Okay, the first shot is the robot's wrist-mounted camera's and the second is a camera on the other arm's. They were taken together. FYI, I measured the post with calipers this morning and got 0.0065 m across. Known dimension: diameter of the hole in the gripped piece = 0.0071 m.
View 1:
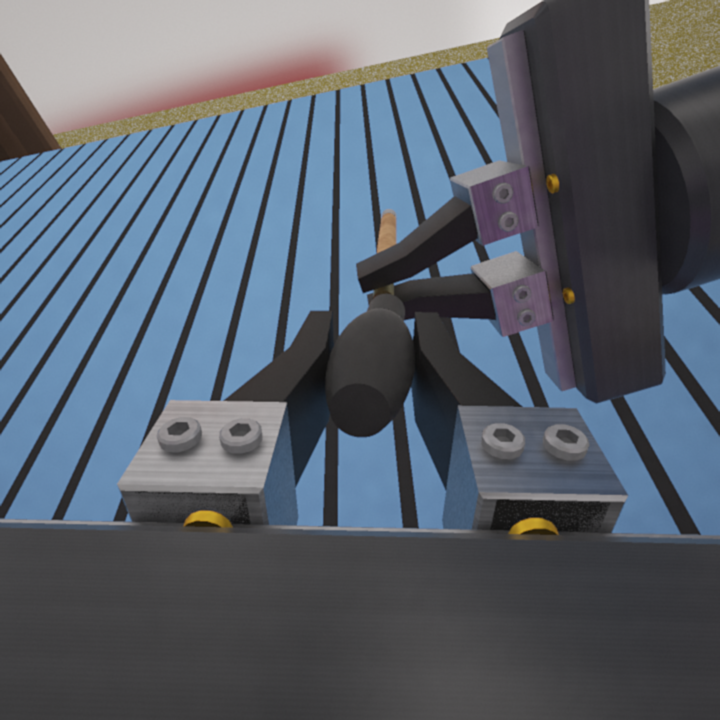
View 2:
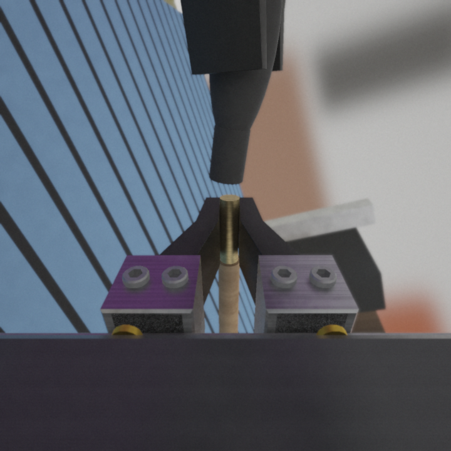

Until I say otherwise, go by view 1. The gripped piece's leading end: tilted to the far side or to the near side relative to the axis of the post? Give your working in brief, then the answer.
Leading end at (386, 311)
50 mm back along its center line: (366, 384)
If it were straight, that would be at (381, 410)
The difference has a component of 23.5 px to the near side
At about 4.41 px/mm, that's 23.5 / 4.41 = 5.3 mm
Its rear end leans asin(5.3 / 50) = 6° that way, so its leading end points to the far side
=> far side
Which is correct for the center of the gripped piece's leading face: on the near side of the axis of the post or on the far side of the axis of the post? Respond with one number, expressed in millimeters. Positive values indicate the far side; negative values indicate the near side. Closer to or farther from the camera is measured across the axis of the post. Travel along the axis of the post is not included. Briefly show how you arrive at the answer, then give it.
View 1: leading end at (386, 311), post at (383, 300)
View 2: leading end at (225, 179), post at (229, 197)
Let g be the gap along the axis, d the offset away from view 1's camera, and s the offset to the right in view 1
s ≈ 1.2 mm
In view 1 it looks 3.1 mm out along the axis: 0.36 g + 0.93 d - 0.01 s = 3.1
In view 2 it looks 5.7 mm out along the axis: 0.94 g + 0.12 d - 0.32 s = 5.7
Solving: g = 6.4 mm, d = 0.9 mm
=> 0.9
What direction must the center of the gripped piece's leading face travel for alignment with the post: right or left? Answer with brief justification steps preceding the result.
Leading end at (386, 311), post at (383, 300)
Gap along the axis ≈ 6.3 mm
Pushed straight on, it lands at (386, 303)
Its miss has a component of 3.9 px right
Scale that way ≈ 3.32 px/mm
Offset = 3.9 / 3.32 = 1.2 mm
=> left
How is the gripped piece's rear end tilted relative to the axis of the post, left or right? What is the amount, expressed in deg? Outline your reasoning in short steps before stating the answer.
Leading end at (386, 311)
50 mm back along its center line: (366, 384)
If it were straight, that would be at (381, 410)
The difference has a component of 16.2 px left
At about 5.23 px/mm, that's 16.2 / 5.23 = 3.1 mm
Its rear end leans asin(3.1 / 50) = 4° that way, so its leading end points right
=> 4° left
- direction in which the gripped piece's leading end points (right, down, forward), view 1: [0.11, -0.36, 0.93]
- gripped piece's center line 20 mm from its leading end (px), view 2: (234, 112)
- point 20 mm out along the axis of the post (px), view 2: (230, 134)
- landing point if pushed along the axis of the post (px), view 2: (225, 198)
